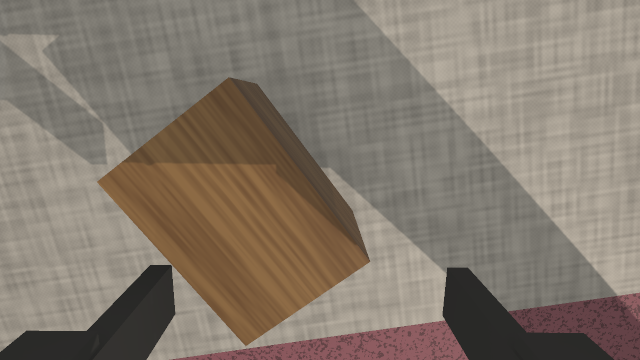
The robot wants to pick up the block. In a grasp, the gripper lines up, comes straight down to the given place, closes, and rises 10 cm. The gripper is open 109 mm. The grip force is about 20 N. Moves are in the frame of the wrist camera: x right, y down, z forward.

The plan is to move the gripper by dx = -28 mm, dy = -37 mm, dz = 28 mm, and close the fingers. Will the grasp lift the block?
Yes.

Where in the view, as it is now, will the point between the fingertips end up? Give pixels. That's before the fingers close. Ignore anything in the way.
(254, 195)

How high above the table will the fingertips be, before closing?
28 mm
